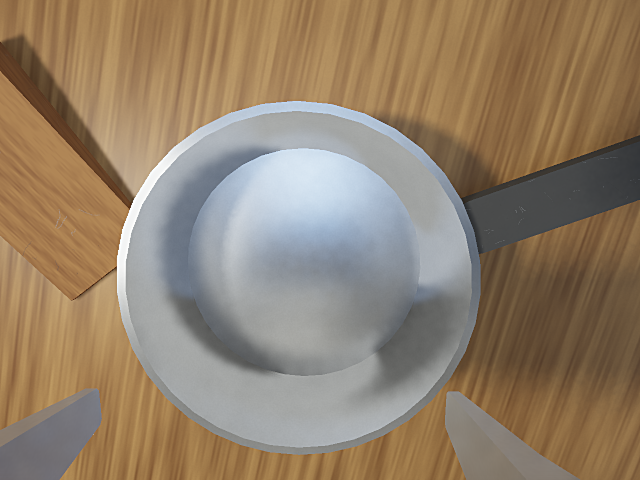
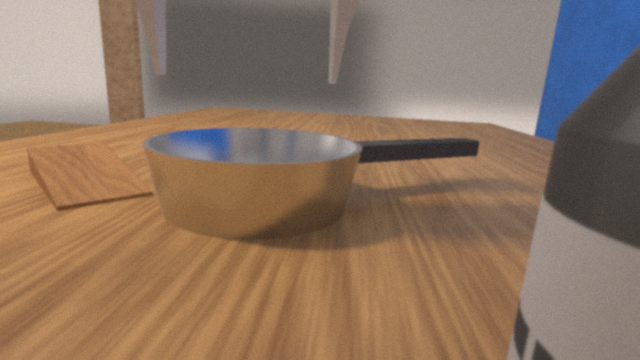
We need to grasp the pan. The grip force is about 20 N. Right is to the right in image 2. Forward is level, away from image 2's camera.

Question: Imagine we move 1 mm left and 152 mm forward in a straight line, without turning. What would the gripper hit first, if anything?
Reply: Nothing
